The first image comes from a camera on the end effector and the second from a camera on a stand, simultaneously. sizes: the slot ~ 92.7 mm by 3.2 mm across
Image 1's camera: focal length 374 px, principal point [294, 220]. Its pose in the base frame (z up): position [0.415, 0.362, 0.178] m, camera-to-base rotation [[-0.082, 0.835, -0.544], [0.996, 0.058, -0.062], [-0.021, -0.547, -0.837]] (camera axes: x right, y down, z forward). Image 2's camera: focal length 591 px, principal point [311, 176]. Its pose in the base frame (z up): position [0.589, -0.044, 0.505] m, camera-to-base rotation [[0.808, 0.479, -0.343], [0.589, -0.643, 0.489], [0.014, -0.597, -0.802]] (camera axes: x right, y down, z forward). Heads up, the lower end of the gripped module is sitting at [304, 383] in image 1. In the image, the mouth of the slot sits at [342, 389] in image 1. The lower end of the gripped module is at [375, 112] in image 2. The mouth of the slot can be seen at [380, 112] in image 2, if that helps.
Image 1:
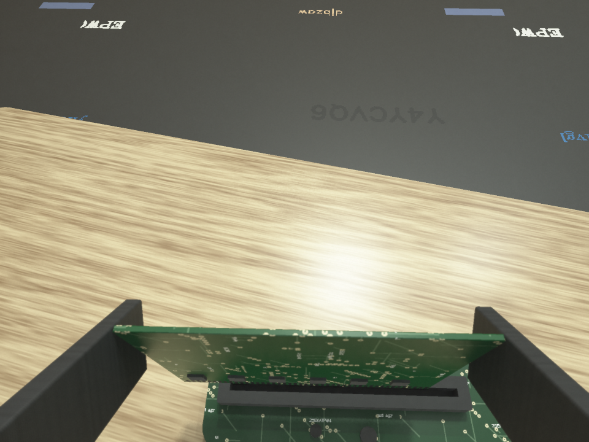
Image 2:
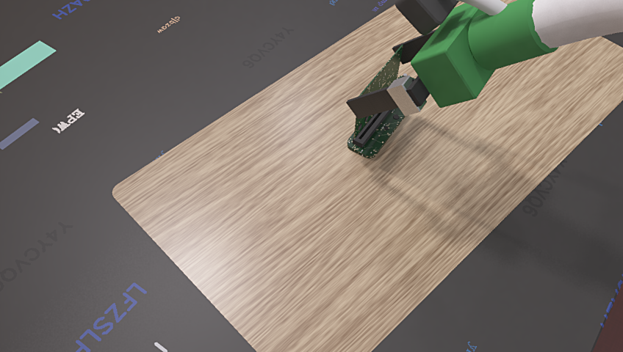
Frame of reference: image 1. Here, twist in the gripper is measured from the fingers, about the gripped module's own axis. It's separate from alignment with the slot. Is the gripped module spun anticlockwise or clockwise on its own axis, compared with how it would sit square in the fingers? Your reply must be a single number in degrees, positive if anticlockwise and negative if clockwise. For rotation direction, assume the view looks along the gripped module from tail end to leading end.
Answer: 0
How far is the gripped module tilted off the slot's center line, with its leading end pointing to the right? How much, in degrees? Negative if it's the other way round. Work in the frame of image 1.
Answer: 0
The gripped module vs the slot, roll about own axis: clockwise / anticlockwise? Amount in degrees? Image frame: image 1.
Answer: 0 degrees
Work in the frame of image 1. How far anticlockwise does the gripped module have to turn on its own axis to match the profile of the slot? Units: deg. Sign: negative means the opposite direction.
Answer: 0
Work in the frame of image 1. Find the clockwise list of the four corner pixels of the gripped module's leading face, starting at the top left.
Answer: [191, 377], [420, 383], [421, 388], [190, 382]
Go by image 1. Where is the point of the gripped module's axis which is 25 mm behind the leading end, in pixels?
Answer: [305, 368]
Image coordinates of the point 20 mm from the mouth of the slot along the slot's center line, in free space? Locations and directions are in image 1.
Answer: [347, 380]
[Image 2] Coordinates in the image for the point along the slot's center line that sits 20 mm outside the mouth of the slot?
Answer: [382, 100]
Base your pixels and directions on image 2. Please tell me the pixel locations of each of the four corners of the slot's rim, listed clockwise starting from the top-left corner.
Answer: [397, 88], [400, 89], [361, 139], [358, 137]
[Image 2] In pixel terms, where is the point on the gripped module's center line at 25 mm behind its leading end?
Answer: [377, 96]
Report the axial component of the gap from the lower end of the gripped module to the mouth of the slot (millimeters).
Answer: 14.7
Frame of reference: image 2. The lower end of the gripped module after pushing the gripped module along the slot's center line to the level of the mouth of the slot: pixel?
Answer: [373, 121]
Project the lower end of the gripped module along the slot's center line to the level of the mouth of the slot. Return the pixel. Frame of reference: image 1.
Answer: [304, 389]
